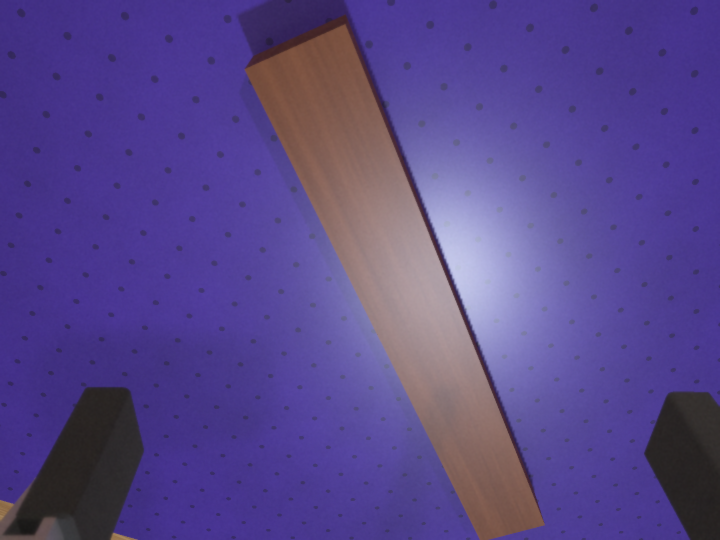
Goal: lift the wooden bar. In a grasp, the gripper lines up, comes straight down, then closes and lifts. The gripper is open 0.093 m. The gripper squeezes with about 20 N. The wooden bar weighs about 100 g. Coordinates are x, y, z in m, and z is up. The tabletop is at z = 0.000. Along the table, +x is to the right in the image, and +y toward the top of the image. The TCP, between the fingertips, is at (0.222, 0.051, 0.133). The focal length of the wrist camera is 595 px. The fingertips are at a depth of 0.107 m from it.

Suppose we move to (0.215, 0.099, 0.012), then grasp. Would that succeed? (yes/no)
no
